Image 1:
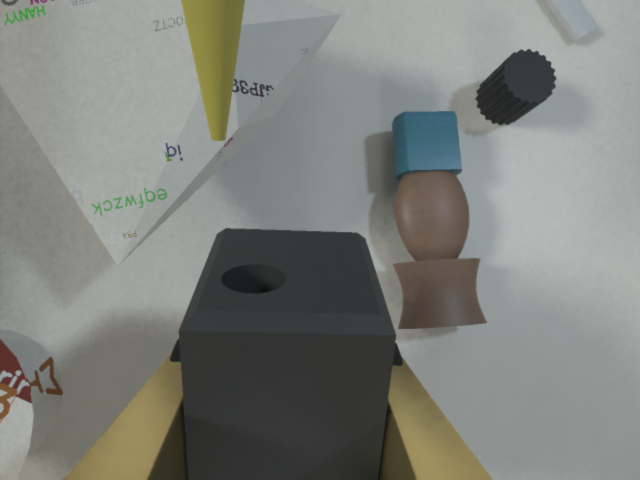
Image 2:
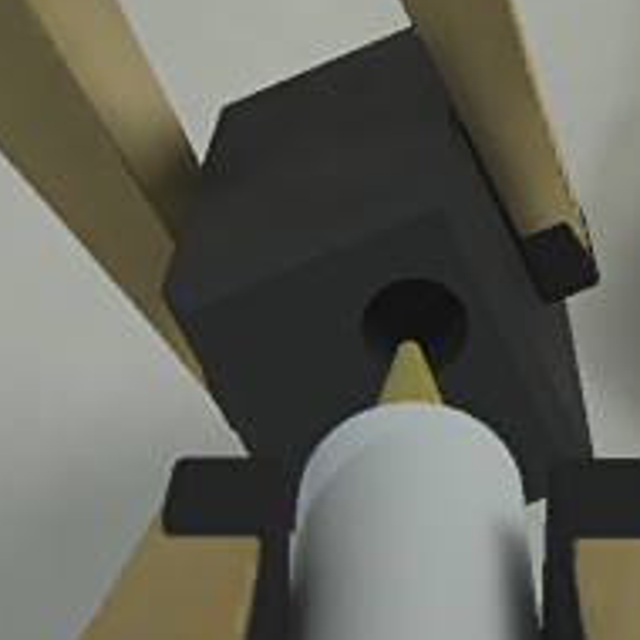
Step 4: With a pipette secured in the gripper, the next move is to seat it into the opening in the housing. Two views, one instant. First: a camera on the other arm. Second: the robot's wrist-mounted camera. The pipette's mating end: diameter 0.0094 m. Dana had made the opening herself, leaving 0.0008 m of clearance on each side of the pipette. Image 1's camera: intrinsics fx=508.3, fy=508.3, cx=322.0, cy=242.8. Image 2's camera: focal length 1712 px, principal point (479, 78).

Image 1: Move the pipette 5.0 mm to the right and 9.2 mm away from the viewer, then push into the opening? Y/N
Yes. It's already straight, so go ahead.
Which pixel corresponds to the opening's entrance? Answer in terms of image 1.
(254, 278)
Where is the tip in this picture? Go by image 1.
(218, 139)
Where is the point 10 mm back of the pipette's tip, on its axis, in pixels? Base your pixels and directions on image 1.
(215, 59)
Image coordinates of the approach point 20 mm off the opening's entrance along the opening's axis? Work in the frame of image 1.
(254, 162)
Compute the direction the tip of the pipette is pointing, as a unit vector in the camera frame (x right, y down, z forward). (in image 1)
[-0.04, 0.92, 0.38]
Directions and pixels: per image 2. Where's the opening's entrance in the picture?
(415, 327)
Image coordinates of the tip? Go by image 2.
(409, 351)
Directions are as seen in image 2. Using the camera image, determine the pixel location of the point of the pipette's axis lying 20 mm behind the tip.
(410, 478)
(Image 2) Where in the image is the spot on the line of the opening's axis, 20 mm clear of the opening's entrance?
(414, 429)
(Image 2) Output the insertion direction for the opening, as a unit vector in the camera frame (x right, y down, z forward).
[-0.03, -0.32, 0.95]
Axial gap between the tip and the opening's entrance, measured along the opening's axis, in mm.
25.3 mm
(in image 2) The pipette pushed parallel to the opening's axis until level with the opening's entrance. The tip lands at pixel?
(411, 231)
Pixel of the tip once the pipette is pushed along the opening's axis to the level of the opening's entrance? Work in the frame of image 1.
(222, 306)
